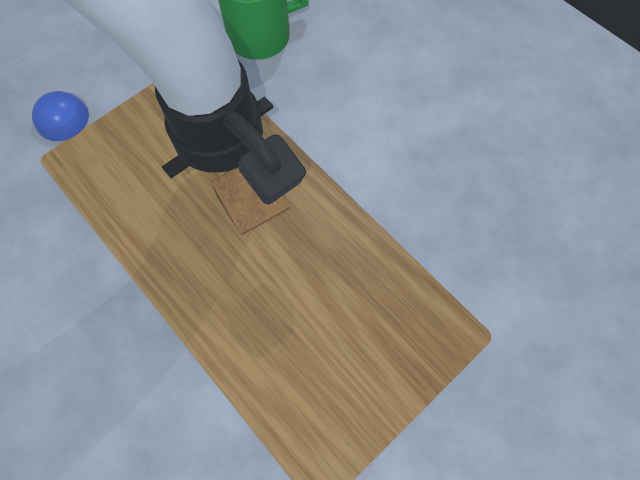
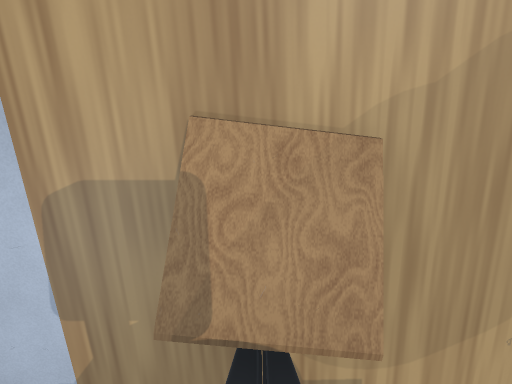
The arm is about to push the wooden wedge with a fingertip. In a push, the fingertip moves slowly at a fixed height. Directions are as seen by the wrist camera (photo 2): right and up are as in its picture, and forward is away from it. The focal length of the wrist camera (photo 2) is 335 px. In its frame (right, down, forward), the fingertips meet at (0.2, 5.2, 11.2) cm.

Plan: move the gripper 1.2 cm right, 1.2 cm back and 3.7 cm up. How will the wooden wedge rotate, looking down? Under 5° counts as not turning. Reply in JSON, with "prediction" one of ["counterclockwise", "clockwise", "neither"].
{"prediction": "counterclockwise"}
